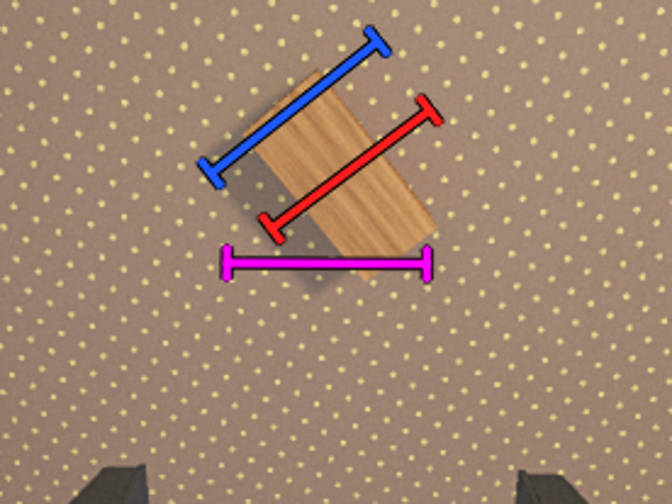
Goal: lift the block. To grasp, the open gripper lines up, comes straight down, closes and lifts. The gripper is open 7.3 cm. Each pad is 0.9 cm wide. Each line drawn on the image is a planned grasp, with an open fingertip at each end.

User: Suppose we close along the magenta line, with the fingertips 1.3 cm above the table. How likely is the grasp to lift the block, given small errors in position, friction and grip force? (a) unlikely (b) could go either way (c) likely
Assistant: a
